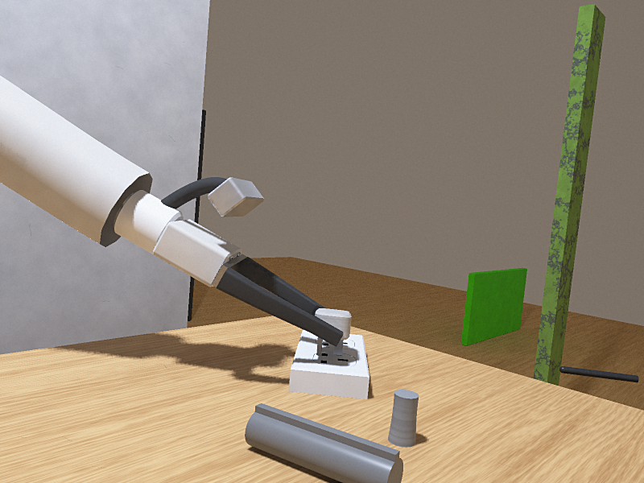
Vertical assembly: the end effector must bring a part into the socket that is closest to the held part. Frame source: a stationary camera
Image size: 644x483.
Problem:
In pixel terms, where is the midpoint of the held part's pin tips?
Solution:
(329, 354)
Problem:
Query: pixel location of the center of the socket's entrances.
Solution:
(334, 359)
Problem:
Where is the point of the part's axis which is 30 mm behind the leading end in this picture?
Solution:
(332, 321)
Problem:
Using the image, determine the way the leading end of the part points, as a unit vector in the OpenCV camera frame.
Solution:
[-0.10, 0.99, -0.03]
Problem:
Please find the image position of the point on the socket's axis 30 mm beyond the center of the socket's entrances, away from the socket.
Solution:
(337, 326)
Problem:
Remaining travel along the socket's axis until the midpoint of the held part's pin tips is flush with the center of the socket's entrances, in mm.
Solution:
2.6 mm
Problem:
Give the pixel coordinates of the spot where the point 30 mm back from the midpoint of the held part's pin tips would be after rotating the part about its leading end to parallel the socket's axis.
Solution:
(332, 321)
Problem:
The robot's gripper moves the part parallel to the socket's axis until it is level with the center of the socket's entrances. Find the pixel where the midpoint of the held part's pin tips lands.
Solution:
(329, 356)
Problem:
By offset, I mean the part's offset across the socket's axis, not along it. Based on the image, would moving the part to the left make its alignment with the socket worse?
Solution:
Yes
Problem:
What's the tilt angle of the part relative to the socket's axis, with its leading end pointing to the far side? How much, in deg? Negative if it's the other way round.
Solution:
-7
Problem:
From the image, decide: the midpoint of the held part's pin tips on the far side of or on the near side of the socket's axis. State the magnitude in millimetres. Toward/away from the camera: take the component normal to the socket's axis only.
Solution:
Hard to tell from this view: probably between 0.0 mm and 13.0 mm to the far side. I'd look again from closer, or from another side.
